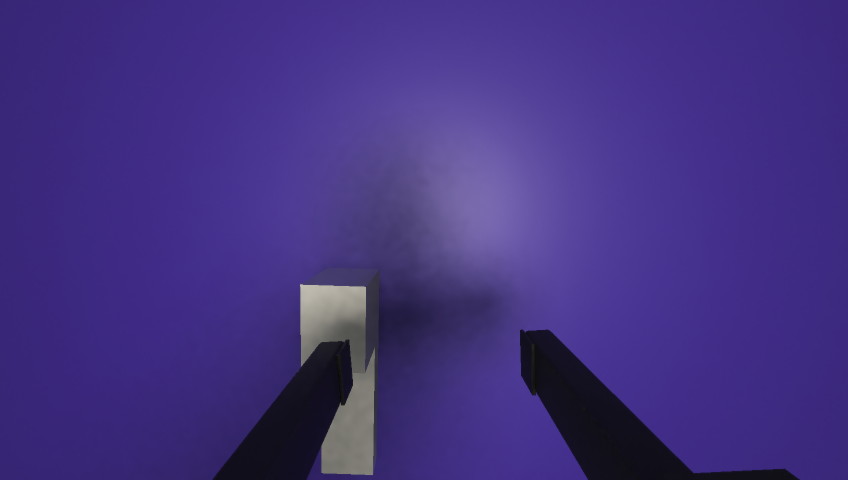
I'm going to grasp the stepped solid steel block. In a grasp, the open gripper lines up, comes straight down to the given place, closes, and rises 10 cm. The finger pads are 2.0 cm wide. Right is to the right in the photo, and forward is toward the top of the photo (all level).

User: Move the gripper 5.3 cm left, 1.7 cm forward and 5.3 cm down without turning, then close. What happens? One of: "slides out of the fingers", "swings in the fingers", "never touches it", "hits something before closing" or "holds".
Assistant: swings in the fingers

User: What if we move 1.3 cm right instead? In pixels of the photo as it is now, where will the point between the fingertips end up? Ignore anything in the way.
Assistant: [465, 357]

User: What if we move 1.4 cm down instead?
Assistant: [434, 342]
